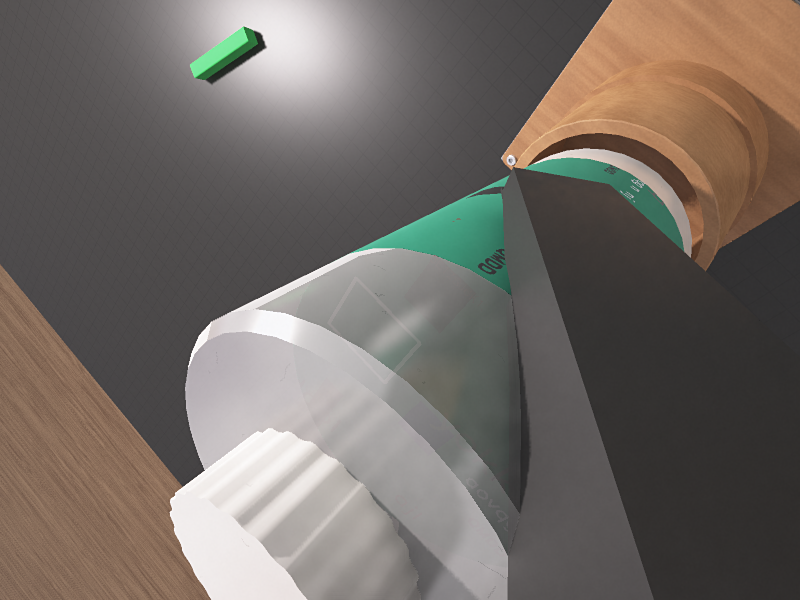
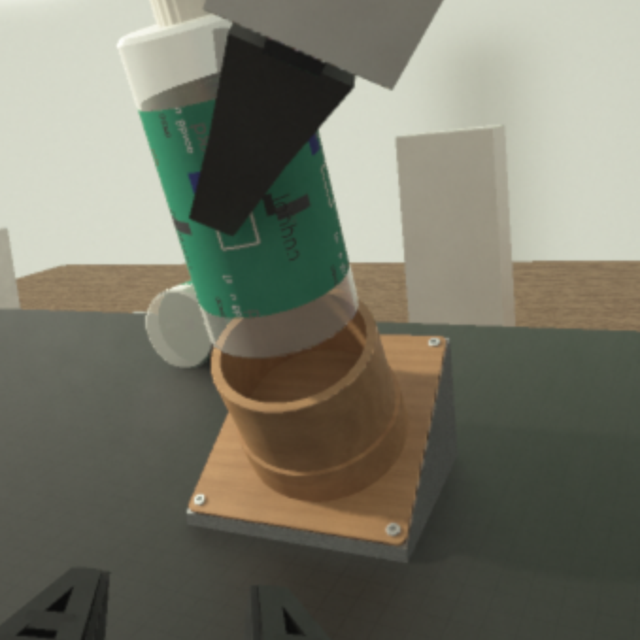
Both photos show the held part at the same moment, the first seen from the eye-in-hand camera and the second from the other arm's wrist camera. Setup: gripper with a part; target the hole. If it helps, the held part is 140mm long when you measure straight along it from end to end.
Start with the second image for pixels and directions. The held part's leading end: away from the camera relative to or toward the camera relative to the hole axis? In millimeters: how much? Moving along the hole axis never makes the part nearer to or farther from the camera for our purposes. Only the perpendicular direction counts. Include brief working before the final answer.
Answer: The second image: leading end at (283, 319), hole at (291, 343)
The first image: leading end at (581, 245), hole at (596, 224)
Let g be the gap along the axis, d the offset away from the second image's camera, and s the offset to the right in the second image
s ≈ 0.7 mm
In the second image it looks 10.5 mm out along the axis: 0.74 g + 0.68 d = 10.5
In the first image it looks 8.2 mm out along the axis: 0.58 g - 0.74 d - 0.35 s = 8.2
Solving: g = 14.3 mm, d = -0.2 mm
Answer: Toward, 0.2 mm

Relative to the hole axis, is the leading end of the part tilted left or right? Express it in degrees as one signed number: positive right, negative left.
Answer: -6

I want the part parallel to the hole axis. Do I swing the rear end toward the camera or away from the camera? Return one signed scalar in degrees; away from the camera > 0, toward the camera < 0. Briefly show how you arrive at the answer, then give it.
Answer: If it were straight, the part would be seen about 49° from end-on
It's seen about 64° from end-on
Its rear end leans 64 - 49 = 15° away from the camera, so its leading end points toward the camera
Answer: -15
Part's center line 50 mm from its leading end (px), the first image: (528, 303)
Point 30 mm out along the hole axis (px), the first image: (559, 268)
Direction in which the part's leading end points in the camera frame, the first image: [0.57, -0.39, 0.73]
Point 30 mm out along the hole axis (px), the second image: (271, 293)
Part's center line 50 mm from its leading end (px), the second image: (254, 211)
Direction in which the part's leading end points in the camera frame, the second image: [0.27, 0.90, 0.34]
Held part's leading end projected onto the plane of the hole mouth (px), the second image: (293, 343)
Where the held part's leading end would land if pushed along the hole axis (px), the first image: (598, 225)
